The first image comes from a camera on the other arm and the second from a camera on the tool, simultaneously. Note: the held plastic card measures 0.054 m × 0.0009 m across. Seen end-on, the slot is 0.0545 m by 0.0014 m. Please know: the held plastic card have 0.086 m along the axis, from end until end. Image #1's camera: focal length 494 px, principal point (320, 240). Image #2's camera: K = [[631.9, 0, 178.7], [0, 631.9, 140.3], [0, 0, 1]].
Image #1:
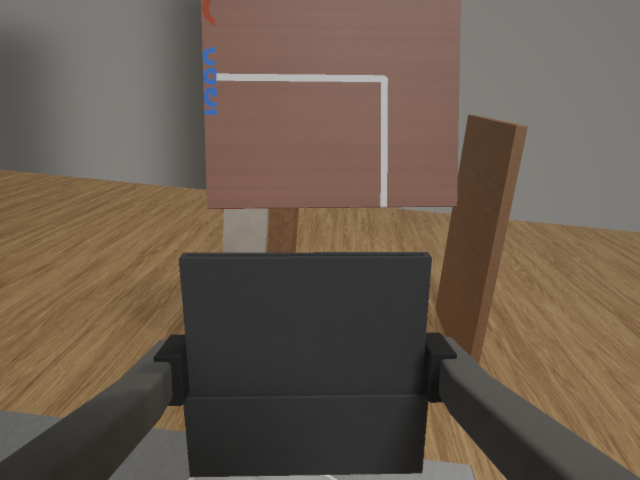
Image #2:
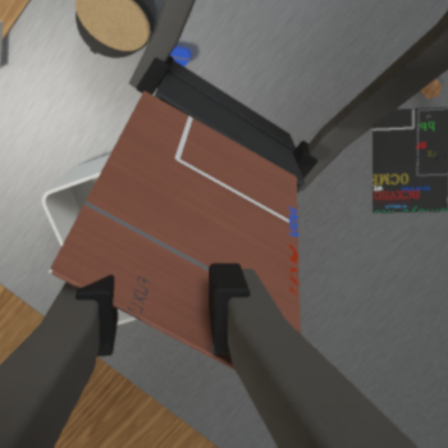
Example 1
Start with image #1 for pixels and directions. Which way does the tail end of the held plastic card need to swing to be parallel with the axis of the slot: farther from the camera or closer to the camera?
closer
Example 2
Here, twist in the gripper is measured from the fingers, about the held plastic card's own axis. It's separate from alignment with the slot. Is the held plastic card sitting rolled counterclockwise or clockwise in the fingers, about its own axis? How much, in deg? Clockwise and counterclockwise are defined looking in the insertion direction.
clockwise, 28.4 degrees
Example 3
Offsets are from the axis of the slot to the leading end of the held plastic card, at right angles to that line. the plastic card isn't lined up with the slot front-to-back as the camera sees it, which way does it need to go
back, away from the camera
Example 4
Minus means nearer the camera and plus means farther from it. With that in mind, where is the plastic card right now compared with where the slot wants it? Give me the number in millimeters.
-3.4 mm
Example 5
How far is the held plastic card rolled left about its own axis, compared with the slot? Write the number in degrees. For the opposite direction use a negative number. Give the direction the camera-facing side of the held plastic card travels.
-2.7
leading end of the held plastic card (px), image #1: (334, 207)
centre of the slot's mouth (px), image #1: (306, 255)
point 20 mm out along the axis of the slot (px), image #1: (305, 168)
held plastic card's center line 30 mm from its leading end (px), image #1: (333, 64)
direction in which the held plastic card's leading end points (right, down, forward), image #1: [0.01, 1.00, 0.09]
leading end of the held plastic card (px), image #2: (220, 135)
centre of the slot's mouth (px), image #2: (229, 143)
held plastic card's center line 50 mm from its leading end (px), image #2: (200, 228)
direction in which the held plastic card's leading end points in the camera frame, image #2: [0.15, -0.45, 0.88]
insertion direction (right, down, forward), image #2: [0.05, -0.28, 0.96]
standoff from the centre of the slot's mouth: 12.0 mm
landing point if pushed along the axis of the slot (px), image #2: (220, 124)
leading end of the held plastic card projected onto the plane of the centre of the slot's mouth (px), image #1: (333, 260)
